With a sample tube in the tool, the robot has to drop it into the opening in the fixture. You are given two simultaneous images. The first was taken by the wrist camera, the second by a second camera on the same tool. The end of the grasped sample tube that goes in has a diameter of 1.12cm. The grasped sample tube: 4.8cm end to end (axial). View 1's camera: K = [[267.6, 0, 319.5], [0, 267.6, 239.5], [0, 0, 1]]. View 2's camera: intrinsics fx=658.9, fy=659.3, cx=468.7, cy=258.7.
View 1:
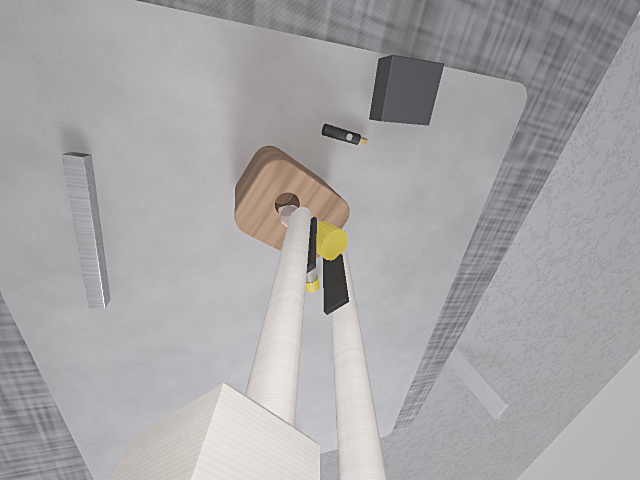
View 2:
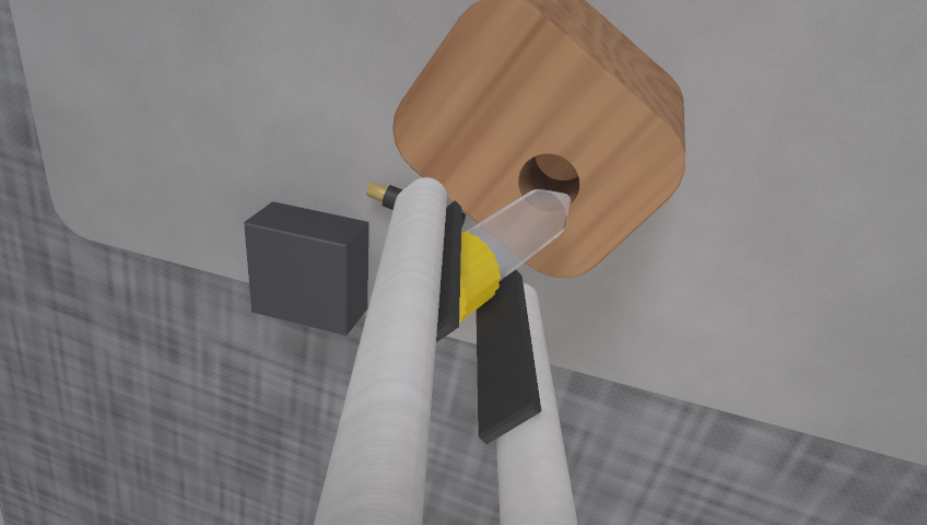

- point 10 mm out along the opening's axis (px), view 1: [290, 211]

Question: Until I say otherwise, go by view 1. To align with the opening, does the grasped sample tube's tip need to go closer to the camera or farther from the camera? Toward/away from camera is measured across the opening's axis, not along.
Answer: farther

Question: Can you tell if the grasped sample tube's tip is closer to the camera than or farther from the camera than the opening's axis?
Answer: closer
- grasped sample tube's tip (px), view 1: [280, 209]
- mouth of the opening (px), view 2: [548, 183]
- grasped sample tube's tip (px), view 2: [564, 199]
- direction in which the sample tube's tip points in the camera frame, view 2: [0.57, -0.39, 0.73]
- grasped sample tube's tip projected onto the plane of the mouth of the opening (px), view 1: [278, 204]
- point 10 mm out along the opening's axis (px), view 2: [541, 199]
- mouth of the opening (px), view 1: [287, 204]
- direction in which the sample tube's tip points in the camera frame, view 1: [-0.57, -0.39, 0.73]

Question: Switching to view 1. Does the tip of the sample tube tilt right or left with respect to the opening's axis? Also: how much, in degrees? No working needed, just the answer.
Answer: 18° left
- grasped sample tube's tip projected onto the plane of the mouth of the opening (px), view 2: [569, 187]
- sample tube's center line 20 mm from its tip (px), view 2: [518, 231]
